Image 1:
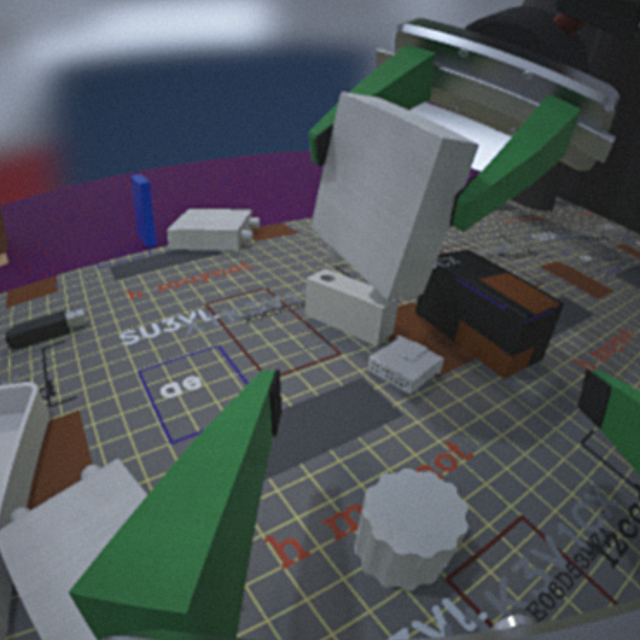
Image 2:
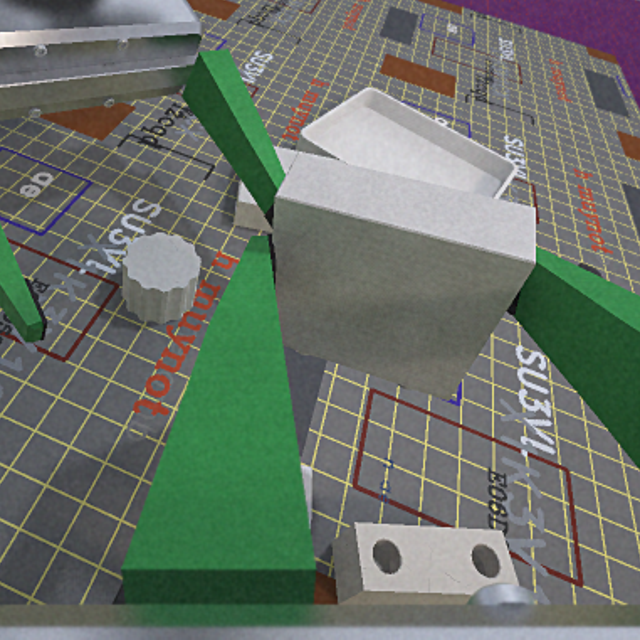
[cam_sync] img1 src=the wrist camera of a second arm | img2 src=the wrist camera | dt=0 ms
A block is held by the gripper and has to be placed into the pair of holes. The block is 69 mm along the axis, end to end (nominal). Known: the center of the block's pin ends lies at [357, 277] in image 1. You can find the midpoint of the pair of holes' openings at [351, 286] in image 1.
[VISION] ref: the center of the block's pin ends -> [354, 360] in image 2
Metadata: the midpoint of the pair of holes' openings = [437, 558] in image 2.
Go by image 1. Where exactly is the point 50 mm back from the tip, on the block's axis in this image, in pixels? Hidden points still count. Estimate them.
[390, 163]
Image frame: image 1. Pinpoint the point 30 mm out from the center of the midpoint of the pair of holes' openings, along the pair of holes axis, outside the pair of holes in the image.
[356, 236]
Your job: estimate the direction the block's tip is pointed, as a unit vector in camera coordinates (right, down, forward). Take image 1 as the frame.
[-0.21, 0.71, 0.68]
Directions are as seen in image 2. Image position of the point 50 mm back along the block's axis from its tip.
[386, 258]
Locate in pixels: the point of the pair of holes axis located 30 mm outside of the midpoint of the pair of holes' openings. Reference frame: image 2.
[487, 532]
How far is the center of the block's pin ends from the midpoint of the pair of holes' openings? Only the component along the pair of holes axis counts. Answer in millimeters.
33 mm
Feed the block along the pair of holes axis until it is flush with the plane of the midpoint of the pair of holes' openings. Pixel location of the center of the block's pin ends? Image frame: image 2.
[325, 406]
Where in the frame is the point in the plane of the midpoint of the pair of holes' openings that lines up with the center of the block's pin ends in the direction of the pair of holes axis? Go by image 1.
[350, 342]
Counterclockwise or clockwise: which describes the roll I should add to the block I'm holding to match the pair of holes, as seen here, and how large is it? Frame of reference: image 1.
Counterclockwise, 21°.
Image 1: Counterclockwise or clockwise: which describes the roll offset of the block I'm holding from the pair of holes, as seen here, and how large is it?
Clockwise, 21°.
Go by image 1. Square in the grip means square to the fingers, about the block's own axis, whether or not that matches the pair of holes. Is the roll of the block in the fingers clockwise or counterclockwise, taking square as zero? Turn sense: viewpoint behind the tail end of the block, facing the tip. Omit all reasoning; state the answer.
clockwise
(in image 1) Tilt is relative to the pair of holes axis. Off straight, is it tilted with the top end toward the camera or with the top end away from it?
Top toward
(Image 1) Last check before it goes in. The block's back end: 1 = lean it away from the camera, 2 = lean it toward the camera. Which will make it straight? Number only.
1
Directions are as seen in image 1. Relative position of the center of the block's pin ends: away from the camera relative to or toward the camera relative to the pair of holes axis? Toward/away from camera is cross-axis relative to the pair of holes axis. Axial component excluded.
toward
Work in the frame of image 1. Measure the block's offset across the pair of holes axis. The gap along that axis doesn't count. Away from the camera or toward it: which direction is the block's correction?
Away from the camera.
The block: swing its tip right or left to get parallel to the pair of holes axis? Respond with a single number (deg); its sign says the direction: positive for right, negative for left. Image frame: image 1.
9
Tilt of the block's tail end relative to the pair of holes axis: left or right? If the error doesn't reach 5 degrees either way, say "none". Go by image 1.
right
